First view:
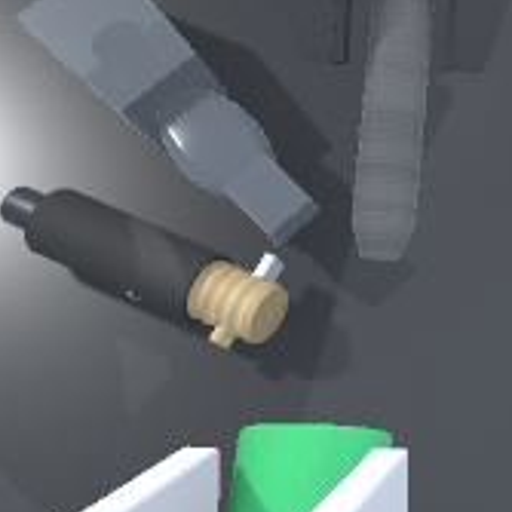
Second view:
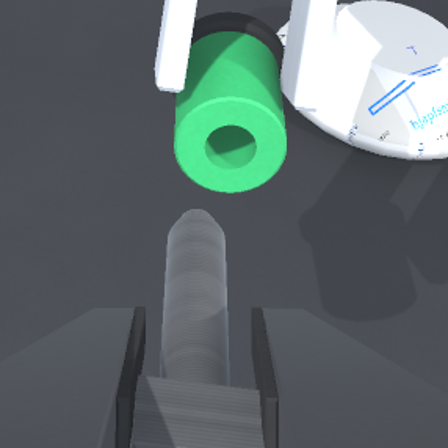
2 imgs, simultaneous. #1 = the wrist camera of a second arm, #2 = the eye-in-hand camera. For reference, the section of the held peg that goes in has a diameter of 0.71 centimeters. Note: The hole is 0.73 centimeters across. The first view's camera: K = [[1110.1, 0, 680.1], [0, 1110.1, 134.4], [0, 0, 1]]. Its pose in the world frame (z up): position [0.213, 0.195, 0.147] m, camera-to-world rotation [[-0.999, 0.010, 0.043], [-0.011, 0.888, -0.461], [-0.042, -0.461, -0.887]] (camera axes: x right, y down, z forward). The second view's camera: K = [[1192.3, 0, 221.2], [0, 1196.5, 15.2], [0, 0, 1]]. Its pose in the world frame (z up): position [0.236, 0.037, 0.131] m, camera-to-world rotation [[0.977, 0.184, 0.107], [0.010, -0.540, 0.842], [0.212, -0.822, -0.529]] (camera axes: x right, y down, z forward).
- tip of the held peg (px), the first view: (380, 257)
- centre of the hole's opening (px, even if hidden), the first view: (318, 431)
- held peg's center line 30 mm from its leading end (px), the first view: (403, 11)
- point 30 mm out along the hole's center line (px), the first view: (349, 170)
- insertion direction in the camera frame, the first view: [-0.01, 0.94, -0.35]
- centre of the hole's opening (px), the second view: (230, 147)
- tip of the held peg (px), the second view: (196, 224)
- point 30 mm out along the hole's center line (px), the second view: (235, 284)
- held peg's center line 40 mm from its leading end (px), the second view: (193, 433)
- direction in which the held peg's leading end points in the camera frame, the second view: [-0.01, -0.33, 0.95]
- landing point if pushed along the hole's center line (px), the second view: (197, 141)
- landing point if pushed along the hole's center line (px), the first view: (361, 431)
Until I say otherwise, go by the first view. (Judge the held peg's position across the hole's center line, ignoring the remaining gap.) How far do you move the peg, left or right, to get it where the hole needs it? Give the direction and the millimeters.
4.5 mm left
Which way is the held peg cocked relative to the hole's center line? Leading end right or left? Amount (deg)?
right, 1 degree
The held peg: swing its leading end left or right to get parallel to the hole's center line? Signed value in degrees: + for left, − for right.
+1
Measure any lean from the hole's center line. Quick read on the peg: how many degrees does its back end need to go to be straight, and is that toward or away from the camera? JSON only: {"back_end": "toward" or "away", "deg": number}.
{"back_end": "away", "deg": 7}
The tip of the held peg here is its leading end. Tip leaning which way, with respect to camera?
Away from the camera.
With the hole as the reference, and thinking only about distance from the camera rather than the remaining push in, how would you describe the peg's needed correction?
Further from the camera
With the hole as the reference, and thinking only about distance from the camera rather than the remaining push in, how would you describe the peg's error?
Closer to the camera than the target
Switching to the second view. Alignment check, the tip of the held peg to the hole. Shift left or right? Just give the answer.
right
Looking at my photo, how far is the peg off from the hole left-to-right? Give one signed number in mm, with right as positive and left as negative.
-4.6 mm
